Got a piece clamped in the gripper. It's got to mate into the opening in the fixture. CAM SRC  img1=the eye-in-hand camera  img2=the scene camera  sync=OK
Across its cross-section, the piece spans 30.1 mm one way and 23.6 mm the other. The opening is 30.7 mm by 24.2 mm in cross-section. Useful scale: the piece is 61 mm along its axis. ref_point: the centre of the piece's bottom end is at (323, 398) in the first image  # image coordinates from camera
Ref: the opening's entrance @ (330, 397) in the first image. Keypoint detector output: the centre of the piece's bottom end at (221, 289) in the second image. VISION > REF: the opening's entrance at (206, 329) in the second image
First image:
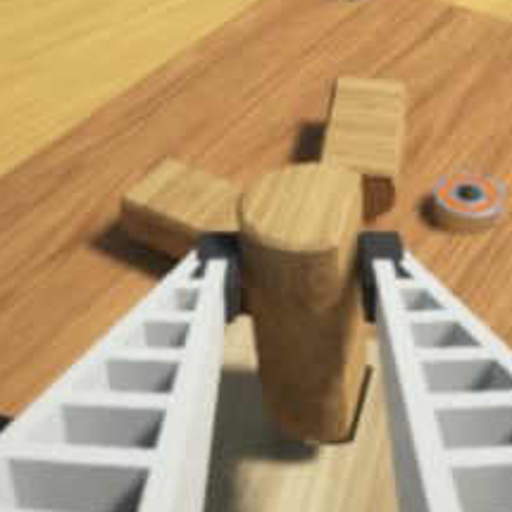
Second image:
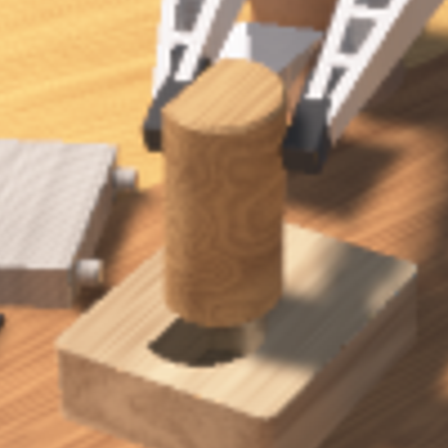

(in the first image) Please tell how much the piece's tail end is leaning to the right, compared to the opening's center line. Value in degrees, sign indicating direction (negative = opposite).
-4

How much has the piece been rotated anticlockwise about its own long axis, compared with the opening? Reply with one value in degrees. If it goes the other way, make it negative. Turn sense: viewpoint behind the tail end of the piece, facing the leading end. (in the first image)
1

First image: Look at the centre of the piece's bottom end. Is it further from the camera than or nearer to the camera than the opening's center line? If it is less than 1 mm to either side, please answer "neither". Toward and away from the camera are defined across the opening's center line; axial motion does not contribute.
Nearer

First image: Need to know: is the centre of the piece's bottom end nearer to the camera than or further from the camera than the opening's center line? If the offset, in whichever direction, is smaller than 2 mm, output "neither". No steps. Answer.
Nearer

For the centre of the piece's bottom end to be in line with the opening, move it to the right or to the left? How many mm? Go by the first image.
Right, 1.7 mm

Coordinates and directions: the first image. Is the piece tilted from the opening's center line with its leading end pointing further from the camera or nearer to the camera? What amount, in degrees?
Nearer, 4 deg

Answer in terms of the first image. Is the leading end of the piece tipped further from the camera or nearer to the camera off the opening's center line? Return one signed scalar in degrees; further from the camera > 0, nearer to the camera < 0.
-4
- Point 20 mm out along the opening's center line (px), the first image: (332, 347)
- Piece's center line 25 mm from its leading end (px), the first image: (318, 326)
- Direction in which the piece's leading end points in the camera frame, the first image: [0.07, 0.88, 0.48]
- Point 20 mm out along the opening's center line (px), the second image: (203, 262)
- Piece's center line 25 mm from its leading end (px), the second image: (222, 210)
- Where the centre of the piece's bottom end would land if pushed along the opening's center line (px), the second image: (222, 315)
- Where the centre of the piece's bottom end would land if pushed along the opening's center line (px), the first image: (323, 416)
